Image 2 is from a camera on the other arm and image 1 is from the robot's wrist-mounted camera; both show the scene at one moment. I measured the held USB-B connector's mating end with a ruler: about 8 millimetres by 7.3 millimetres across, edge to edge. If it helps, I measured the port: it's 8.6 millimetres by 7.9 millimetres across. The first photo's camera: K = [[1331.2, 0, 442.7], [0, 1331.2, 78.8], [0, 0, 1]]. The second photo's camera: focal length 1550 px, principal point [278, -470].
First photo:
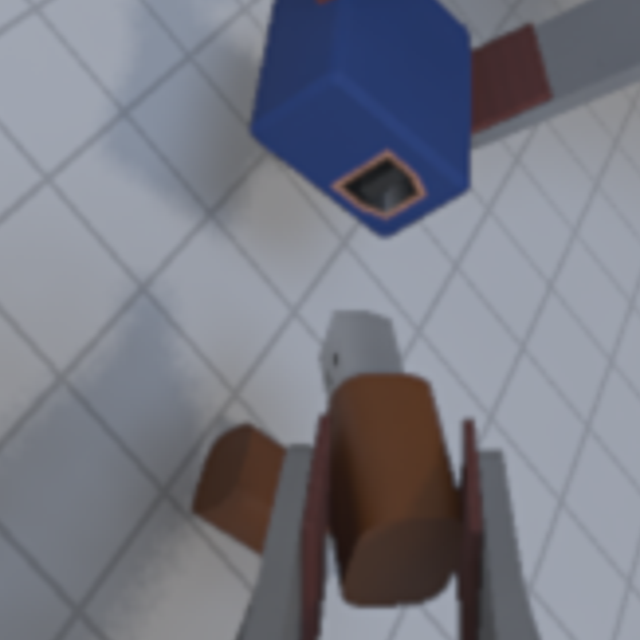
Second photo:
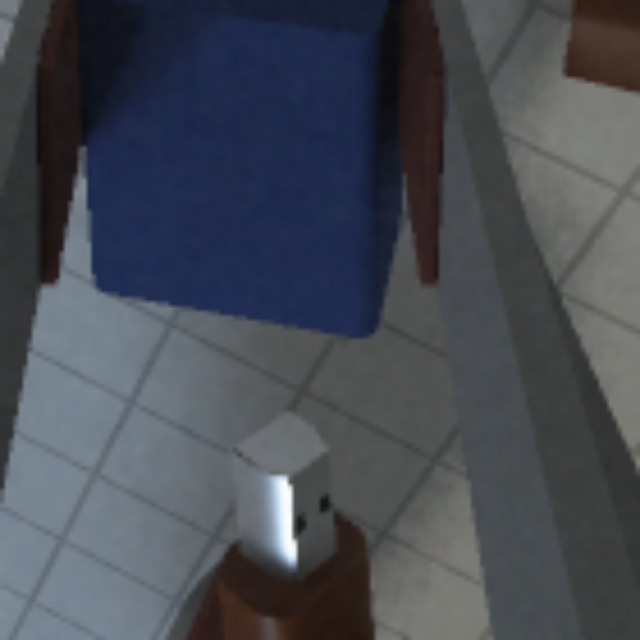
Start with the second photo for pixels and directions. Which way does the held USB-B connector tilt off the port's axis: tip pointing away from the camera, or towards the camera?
Away

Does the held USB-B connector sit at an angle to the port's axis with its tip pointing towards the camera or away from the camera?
Away

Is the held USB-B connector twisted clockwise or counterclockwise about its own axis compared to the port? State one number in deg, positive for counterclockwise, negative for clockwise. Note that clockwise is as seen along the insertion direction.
34
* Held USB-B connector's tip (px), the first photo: [355, 333]
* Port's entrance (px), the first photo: [383, 187]
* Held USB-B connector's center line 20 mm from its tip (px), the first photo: [385, 474]
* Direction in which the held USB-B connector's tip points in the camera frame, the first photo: [-0.21, -0.60, 0.78]
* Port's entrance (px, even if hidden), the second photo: [301, 260]
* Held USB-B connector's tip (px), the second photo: [284, 444]
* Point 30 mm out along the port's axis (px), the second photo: [303, 488]
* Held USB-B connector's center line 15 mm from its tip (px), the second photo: [295, 577]
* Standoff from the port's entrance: 25.3 mm
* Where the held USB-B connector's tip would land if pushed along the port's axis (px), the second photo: [280, 250]
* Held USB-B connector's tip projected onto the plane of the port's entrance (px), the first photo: [367, 181]
